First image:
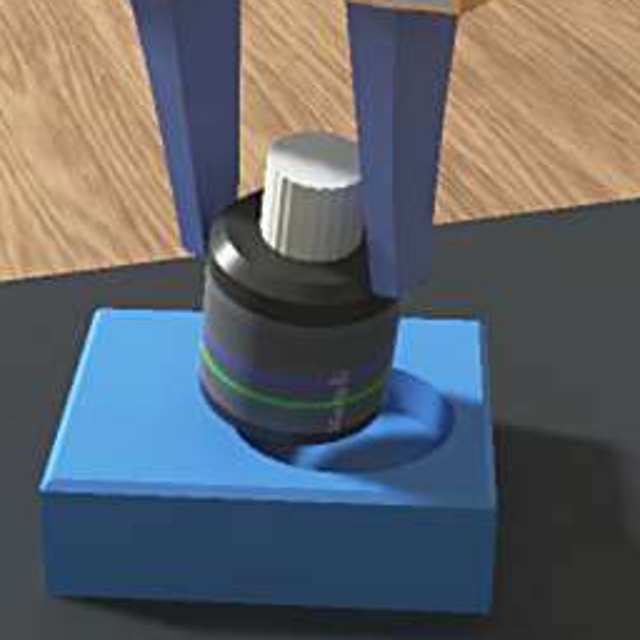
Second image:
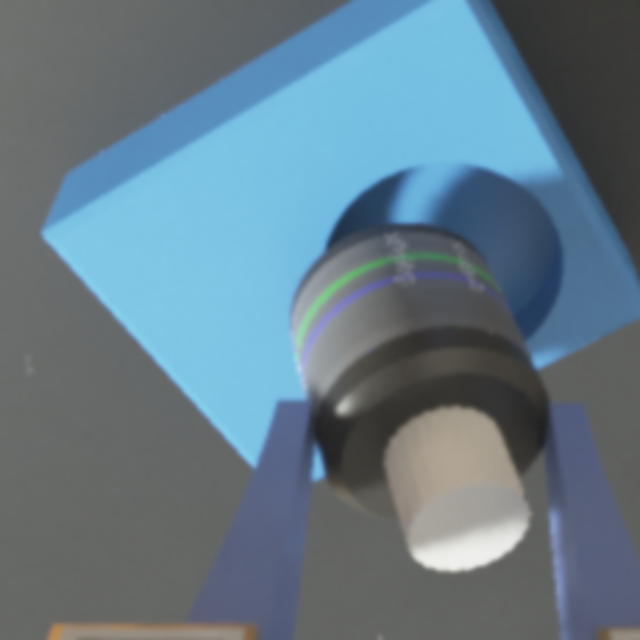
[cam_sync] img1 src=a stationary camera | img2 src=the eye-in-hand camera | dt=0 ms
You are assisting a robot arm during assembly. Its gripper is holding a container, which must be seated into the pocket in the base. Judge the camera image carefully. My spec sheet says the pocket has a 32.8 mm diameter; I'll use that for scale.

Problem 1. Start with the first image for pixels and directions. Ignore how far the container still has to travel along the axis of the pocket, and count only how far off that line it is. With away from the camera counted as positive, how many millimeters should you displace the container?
-1.8 mm

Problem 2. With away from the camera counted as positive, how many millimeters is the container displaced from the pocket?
1.8 mm

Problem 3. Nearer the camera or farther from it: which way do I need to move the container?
Nearer the camera.

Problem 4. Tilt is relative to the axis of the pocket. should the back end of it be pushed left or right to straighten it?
left

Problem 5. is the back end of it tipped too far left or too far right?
right

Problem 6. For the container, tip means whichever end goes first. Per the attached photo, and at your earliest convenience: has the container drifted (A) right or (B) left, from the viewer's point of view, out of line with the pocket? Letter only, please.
B

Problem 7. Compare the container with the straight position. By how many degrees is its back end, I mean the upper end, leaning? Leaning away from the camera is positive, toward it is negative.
-10°

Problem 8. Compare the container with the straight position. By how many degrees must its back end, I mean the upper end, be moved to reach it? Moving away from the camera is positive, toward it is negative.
+10°

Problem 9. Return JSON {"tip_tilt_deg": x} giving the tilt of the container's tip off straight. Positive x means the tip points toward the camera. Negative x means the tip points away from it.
{"tip_tilt_deg": -10}
